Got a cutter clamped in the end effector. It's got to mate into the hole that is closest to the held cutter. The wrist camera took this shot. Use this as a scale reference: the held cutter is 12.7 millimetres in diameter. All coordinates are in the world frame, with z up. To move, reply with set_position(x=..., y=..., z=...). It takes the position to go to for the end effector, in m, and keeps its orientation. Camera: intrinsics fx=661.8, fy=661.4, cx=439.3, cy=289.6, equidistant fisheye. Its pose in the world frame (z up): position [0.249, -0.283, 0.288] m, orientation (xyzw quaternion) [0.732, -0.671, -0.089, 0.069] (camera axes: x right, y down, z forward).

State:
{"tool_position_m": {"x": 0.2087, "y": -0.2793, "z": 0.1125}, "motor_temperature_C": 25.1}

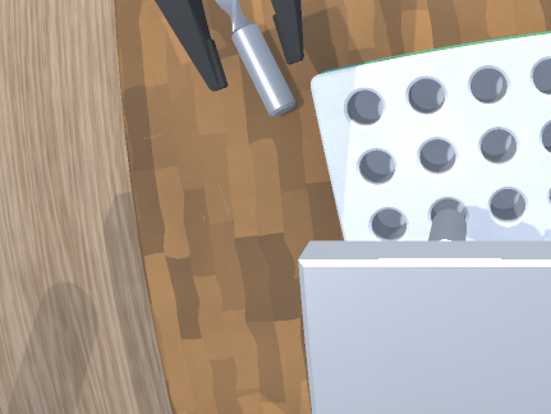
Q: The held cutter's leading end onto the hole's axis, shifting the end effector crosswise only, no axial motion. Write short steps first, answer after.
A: Now at {"x": 0.2087, "y": -0.2793, "z": 0.1125}
Move by {"x": -0.0011, "y": 0.0003, "z": -0.0001}
x: 0.2087 - 0.0011 = 0.2076
y: -0.2793 + 0.0003 = -0.2790
z: 0.1125 - 0.0001 = 0.1124
Answer: set_position(x=0.2076, y=-0.2790, z=0.1124)
